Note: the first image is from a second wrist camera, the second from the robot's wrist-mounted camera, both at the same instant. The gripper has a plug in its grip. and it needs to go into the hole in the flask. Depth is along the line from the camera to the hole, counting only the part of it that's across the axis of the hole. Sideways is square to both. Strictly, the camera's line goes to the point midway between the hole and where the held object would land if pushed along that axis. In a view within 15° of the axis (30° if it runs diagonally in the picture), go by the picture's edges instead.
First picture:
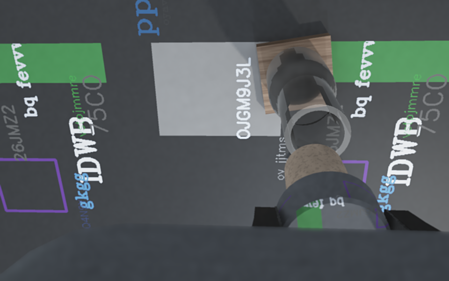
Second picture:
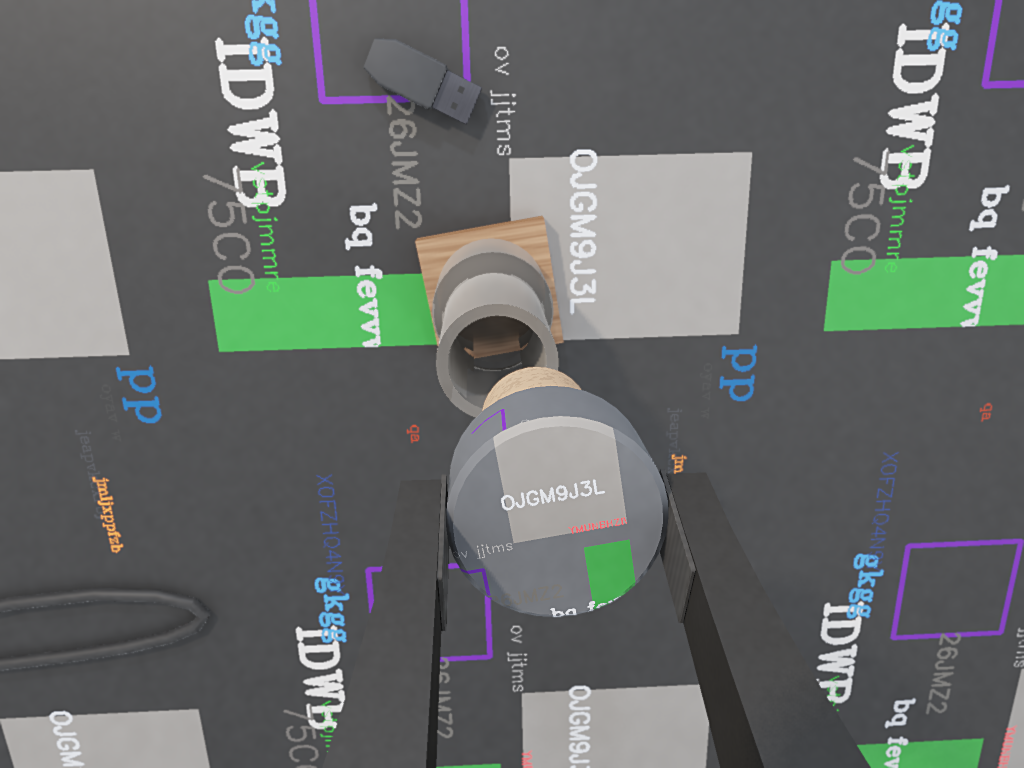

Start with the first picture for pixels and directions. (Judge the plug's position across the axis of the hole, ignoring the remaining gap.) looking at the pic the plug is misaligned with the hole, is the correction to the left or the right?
to the right

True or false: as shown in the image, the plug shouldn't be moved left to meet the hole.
True

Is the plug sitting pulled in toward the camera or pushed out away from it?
Pulled in toward the camera, 4 mm.

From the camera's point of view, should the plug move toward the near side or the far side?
Toward the far side.
